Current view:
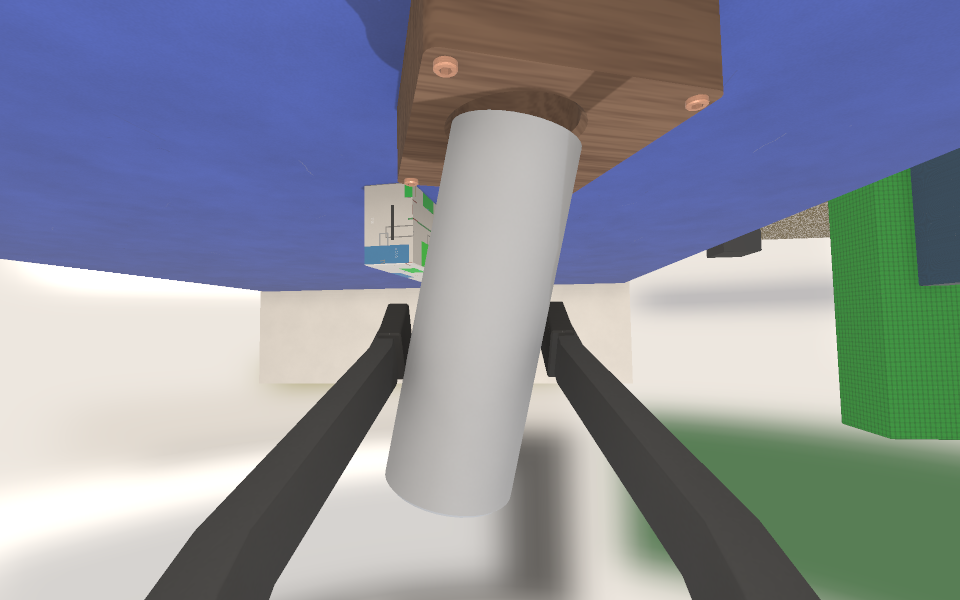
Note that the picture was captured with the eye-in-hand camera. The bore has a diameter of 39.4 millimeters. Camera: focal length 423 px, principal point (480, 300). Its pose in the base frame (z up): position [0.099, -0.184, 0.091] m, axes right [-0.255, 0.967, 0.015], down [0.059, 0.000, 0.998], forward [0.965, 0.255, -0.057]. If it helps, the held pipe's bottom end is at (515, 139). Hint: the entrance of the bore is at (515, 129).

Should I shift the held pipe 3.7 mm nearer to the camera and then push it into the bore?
Not yet. That move goes the wrong way. Swing the held pipe's back end 12 deg to the right and 5 deg nearer to the camera, pivoting on its tip. Move the held pipe 3.7 mm further from the camera. Then push it straight in.

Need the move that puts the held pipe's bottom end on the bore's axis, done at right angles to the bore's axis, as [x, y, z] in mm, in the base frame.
[3.6, 1.1, 0.0]

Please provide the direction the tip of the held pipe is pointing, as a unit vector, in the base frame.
[-0.15, 0.18, -0.97]

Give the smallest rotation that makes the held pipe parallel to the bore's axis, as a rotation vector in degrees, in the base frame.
[-10, -9, 0]

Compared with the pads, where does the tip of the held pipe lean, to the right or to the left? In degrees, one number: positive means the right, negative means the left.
12

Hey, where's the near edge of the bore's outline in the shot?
(514, 95)

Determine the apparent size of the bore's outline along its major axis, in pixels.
130

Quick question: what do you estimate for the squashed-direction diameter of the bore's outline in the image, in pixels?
59

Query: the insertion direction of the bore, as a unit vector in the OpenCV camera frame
[-0.01, -1.00, 0.06]

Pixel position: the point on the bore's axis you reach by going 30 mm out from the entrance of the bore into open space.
(517, 226)

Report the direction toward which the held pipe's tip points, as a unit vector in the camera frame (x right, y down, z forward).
[0.19, -0.98, -0.04]

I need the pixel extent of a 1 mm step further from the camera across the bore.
1.5

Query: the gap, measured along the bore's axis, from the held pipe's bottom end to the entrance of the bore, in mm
4.6

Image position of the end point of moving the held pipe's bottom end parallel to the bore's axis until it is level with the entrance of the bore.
(515, 123)
